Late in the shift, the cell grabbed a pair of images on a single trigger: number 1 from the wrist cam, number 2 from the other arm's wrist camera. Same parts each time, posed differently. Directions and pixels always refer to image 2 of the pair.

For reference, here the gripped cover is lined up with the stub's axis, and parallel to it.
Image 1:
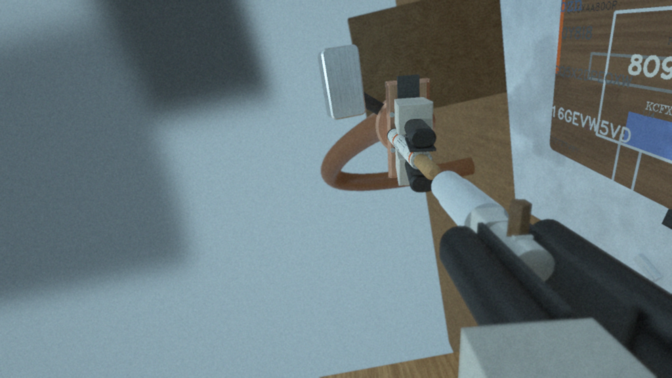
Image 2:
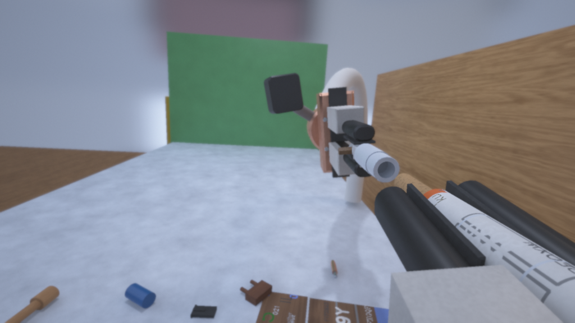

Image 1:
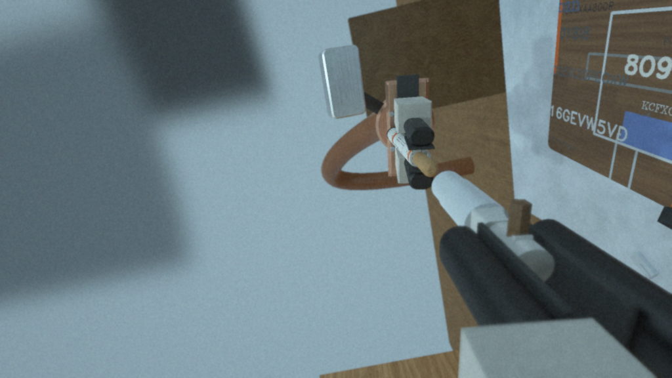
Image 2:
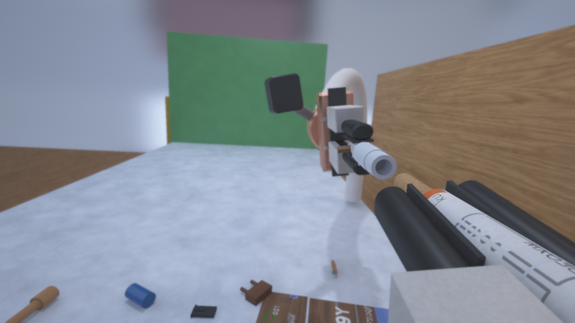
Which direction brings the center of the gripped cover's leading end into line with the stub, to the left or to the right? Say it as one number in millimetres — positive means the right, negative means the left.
0
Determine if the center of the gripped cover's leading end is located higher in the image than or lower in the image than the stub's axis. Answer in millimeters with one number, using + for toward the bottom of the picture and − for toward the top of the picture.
0
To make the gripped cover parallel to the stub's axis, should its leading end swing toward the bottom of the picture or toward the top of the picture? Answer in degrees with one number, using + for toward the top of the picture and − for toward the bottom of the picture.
0
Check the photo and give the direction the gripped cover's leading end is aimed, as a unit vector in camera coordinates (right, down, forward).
[0.00, 0.22, -0.98]
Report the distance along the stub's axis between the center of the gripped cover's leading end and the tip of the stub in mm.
25 mm

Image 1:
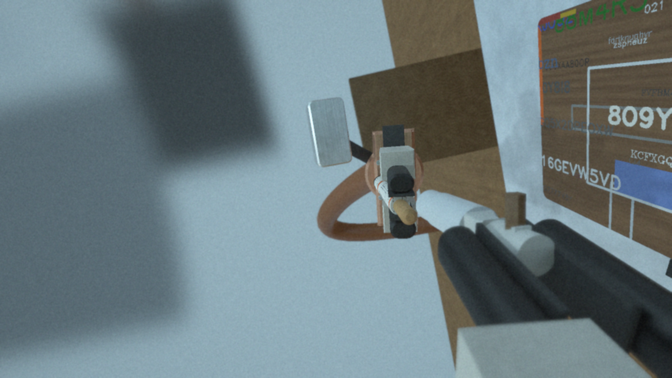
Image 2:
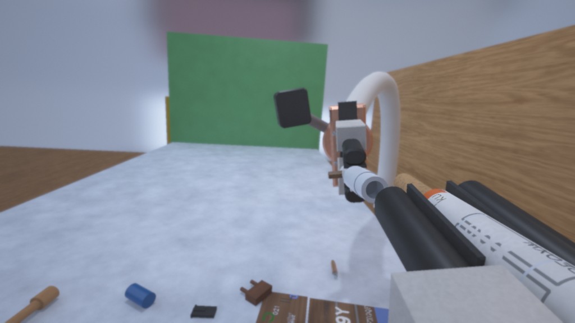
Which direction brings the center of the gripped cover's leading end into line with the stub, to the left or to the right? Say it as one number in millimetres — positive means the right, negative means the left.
9
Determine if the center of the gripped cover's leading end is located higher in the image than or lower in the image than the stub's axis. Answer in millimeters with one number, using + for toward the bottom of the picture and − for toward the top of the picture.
8
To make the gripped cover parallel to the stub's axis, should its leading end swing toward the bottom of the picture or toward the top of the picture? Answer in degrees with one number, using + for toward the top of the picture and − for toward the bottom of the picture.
-8
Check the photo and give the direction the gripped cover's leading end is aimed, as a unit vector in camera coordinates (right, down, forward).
[0.00, 0.08, -1.00]
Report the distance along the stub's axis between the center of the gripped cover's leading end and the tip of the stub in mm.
11 mm

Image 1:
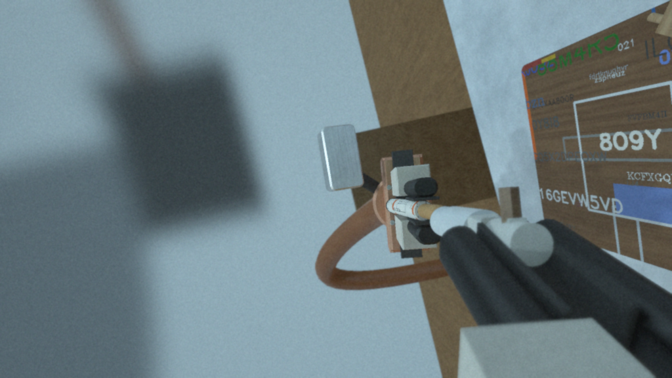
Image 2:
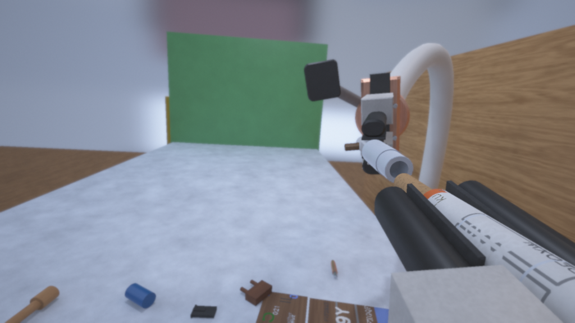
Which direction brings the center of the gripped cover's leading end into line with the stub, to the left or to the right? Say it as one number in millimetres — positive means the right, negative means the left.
-3
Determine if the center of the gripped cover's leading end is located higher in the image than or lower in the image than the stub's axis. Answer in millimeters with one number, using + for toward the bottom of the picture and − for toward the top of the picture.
-3
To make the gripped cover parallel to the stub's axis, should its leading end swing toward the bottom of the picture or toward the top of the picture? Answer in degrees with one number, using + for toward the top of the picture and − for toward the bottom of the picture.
2
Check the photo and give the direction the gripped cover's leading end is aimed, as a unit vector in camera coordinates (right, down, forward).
[0.00, 0.25, -0.97]
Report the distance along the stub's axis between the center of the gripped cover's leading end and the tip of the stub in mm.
11 mm
